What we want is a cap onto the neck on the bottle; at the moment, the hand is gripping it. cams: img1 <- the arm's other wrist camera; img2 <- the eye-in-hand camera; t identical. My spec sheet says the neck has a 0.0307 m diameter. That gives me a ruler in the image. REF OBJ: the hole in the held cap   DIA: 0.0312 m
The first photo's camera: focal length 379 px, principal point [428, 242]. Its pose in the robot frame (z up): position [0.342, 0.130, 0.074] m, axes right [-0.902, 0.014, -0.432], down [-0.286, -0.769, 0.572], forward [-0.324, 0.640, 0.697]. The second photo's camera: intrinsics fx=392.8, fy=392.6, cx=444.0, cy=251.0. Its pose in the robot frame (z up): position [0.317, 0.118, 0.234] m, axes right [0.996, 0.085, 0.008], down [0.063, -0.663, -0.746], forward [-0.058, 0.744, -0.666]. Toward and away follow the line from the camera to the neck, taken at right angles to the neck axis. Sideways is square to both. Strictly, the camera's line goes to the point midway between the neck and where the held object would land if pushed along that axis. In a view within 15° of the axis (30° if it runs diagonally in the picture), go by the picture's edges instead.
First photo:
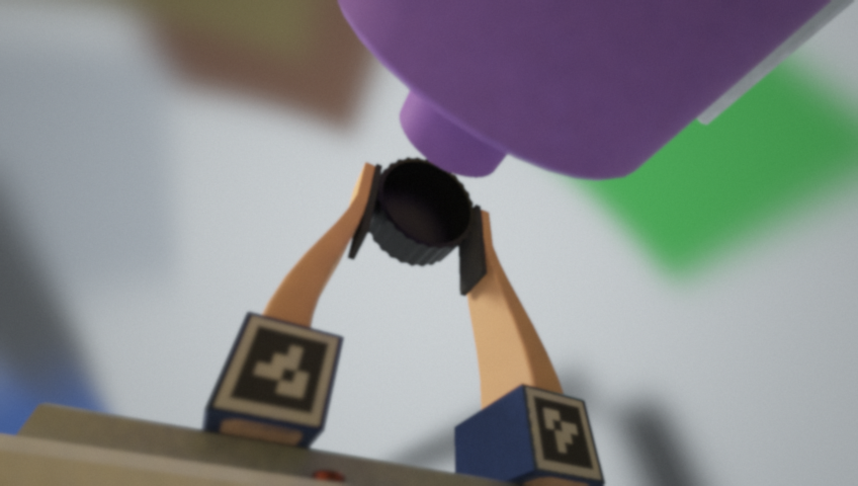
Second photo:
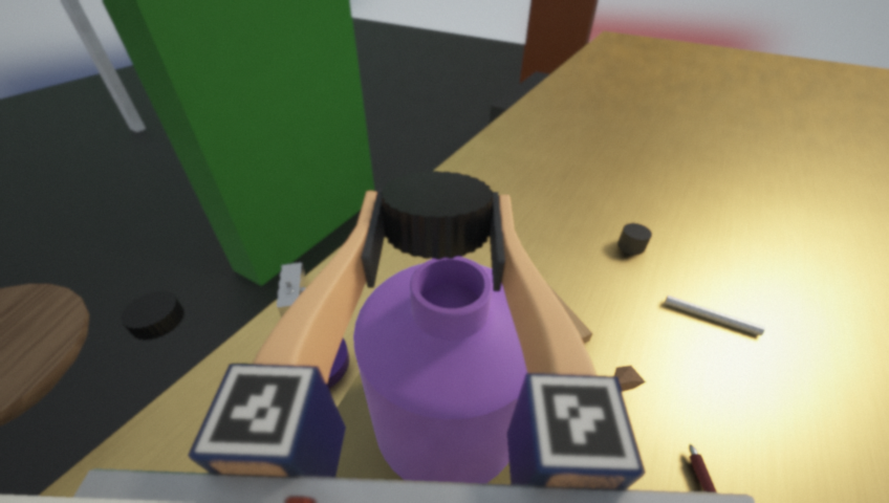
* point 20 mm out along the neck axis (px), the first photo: [419, 187]
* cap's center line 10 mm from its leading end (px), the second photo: [437, 203]
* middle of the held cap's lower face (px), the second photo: [437, 230]
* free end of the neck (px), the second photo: [451, 282]
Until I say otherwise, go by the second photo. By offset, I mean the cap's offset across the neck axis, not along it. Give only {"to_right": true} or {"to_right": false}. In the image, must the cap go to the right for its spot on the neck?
{"to_right": true}
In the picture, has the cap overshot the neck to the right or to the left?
It has overshot to the left.
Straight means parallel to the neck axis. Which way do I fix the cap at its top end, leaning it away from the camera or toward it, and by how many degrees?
Toward the camera, 9°
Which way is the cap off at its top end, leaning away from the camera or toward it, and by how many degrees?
Away from the camera, 9°
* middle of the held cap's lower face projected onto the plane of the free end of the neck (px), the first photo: [465, 144]
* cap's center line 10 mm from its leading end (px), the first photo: [416, 215]
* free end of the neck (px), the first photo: [449, 138]
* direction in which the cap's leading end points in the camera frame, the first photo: [0.41, -0.45, -0.79]
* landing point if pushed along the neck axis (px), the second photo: [437, 281]
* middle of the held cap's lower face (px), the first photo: [428, 200]
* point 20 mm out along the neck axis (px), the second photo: [452, 241]
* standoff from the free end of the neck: 24.1 mm
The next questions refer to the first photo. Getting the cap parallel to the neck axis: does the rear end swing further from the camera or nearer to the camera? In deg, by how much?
nearer, 9°
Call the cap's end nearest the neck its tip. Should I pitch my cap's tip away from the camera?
Yes.
